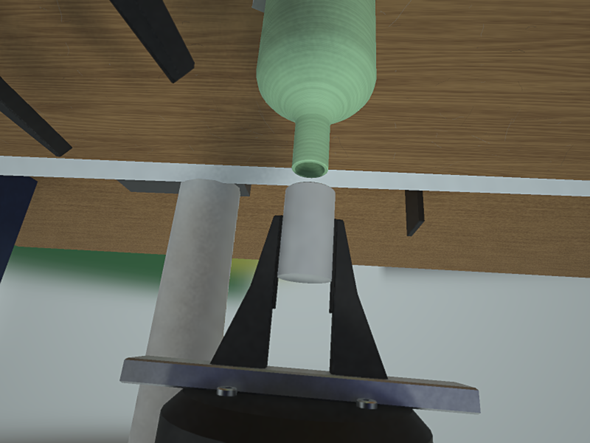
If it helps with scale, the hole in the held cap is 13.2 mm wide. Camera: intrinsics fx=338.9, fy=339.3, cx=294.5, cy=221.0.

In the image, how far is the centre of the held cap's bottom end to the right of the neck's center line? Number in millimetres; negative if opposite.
+0.6

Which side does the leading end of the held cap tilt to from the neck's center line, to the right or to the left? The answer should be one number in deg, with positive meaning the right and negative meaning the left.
0

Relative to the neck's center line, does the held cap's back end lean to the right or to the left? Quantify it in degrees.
0°

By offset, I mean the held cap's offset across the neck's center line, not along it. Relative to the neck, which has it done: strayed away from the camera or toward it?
away

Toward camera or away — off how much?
3.1 mm away from the camera.

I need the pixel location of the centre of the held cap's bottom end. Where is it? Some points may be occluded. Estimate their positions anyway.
[310, 192]

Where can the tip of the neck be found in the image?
[309, 169]

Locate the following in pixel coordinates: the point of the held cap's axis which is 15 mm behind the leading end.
[307, 237]

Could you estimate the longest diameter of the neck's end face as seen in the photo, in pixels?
37 px

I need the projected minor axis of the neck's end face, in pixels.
18 px

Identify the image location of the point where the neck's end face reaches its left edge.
[291, 168]

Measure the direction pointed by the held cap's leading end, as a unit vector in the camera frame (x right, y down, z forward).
[0.08, -0.94, 0.32]

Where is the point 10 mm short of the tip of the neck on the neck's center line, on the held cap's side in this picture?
[308, 199]

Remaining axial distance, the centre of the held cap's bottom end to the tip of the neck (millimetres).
6.2 mm

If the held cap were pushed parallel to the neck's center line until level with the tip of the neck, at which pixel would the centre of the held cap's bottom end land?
[311, 174]

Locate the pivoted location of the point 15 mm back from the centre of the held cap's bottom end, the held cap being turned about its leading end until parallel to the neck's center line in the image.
[307, 237]
